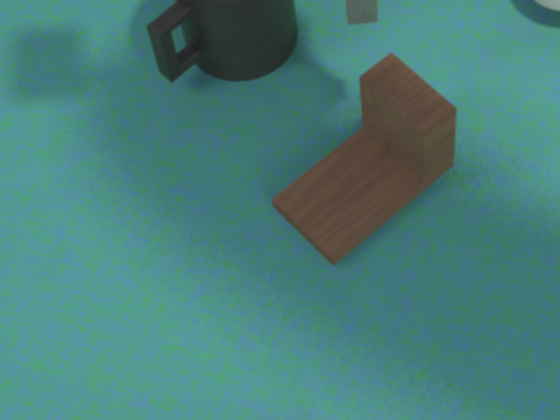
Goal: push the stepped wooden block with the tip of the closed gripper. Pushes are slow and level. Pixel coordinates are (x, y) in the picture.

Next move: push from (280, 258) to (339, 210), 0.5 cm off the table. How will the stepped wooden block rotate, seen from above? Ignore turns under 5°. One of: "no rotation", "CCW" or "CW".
no rotation
